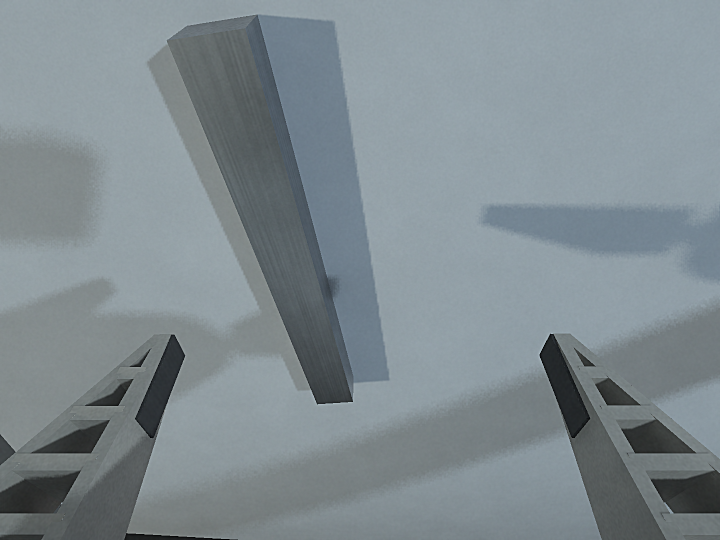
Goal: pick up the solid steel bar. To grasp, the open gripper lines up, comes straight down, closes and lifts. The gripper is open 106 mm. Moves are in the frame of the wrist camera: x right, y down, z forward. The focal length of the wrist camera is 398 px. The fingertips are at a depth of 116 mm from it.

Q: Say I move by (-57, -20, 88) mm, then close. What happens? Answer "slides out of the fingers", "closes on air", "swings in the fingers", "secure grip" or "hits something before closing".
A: secure grip

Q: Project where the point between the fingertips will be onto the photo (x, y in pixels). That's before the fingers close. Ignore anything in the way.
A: (250, 272)

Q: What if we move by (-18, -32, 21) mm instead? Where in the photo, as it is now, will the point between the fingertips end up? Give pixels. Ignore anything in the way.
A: (308, 241)

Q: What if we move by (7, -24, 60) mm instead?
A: (376, 265)

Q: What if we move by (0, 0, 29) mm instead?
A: (361, 329)

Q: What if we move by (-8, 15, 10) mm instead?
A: (337, 387)

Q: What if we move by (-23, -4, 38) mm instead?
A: (300, 315)

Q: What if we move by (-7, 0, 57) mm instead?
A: (345, 320)

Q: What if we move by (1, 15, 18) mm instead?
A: (364, 378)

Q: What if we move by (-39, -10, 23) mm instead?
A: (249, 304)
